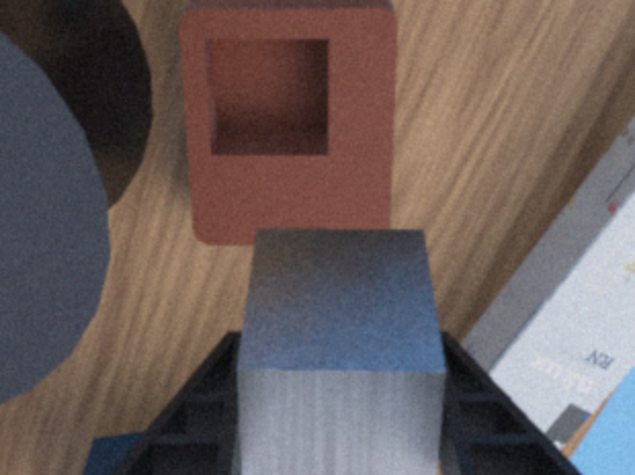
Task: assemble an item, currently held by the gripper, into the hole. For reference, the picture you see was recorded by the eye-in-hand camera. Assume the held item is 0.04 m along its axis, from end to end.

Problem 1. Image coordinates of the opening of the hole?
(268, 99)
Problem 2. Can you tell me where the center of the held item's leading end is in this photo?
(338, 299)
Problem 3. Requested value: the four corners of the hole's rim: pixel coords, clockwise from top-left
(204, 39), (329, 38), (328, 155), (211, 155)
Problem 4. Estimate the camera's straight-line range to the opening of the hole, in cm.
25.5 cm
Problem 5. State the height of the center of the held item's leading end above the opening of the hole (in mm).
85.2 mm
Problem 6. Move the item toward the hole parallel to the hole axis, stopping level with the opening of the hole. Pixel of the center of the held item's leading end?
(332, 125)
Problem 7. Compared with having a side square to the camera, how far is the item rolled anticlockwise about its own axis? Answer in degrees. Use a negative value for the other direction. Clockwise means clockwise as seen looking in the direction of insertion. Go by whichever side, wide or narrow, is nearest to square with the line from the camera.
-1
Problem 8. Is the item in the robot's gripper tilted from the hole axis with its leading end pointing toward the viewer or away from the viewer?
Toward
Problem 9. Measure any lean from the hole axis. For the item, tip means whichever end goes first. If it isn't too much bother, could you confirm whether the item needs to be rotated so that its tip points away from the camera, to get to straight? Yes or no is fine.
Yes
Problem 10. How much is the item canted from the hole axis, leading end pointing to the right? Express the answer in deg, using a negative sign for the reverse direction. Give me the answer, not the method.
1
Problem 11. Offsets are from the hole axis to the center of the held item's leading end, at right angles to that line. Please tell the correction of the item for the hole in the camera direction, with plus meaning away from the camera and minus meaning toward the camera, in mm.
-6.1 mm
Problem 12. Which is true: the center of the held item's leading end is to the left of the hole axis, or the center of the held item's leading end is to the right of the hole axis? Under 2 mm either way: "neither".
Right
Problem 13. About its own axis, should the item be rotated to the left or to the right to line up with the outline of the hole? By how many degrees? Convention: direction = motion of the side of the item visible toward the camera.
0°
